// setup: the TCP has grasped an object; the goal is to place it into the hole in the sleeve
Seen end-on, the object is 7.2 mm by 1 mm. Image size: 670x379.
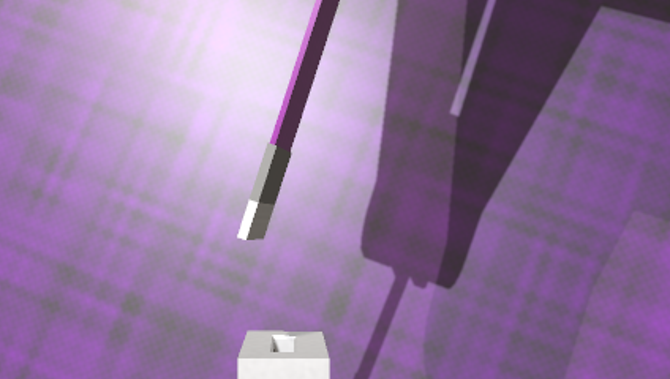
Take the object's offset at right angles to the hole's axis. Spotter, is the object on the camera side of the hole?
Yes

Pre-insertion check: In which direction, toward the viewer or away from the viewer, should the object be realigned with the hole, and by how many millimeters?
Away from the viewer, 1.7 mm

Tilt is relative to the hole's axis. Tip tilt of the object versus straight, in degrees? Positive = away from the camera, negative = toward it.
+4°

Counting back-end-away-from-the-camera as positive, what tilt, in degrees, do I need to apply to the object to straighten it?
4 degrees

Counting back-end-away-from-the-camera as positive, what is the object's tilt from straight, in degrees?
-4 degrees

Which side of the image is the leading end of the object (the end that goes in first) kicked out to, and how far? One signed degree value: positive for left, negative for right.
18°

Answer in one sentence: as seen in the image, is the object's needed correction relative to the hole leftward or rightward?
Its needed correction is rightward.
